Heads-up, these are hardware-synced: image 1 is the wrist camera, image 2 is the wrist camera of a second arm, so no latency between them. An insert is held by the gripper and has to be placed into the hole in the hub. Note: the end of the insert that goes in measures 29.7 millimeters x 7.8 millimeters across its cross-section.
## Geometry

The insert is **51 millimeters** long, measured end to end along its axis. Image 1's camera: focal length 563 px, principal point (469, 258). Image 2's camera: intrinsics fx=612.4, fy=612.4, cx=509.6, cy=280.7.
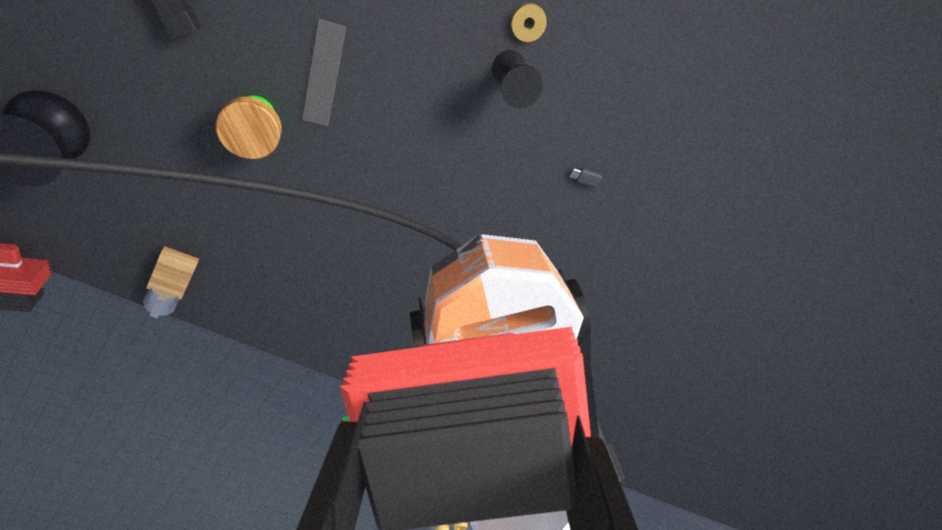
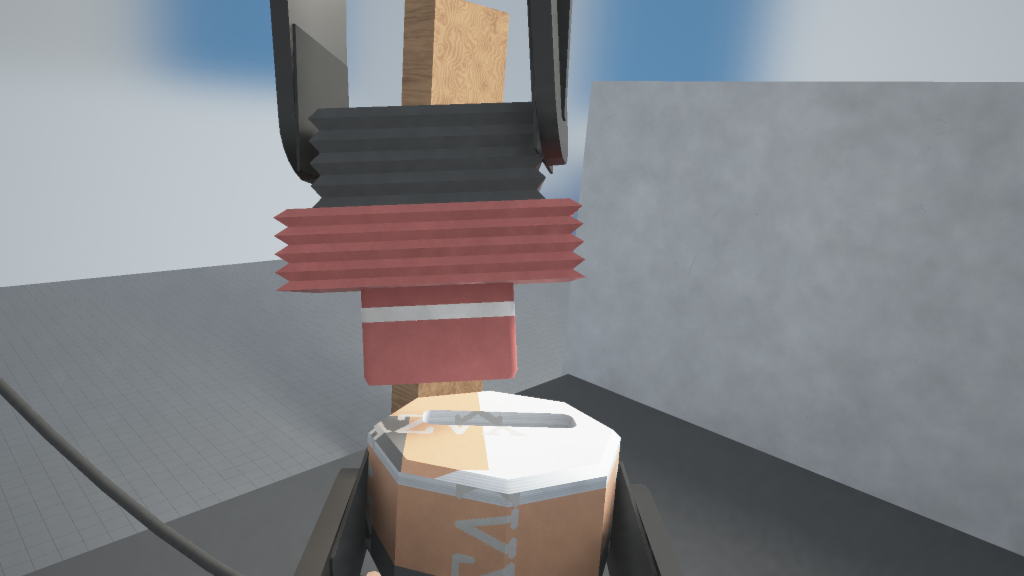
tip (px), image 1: (469, 350)
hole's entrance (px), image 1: (506, 327)
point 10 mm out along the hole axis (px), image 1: (512, 347)
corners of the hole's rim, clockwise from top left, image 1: (452, 328), (554, 303), (557, 326), (459, 350)
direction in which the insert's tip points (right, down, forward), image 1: [0.01, -0.35, 0.94]
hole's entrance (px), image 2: (500, 418)
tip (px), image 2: (442, 379)
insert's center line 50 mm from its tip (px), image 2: (431, 128)
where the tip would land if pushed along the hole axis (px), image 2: (440, 415)
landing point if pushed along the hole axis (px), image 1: (466, 334)

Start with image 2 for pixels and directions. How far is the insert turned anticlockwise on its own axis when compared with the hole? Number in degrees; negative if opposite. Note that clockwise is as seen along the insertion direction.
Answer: -3

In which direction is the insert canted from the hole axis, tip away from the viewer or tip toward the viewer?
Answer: toward

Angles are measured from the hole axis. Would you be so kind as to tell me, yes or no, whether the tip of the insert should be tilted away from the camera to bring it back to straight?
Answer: Yes

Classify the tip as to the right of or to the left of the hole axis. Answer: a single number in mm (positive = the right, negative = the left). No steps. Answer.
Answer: -11.9

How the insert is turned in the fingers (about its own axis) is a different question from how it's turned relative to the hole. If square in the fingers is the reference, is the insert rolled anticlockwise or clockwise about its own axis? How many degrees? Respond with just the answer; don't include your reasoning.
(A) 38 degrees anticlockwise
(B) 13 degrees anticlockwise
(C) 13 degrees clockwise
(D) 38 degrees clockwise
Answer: B
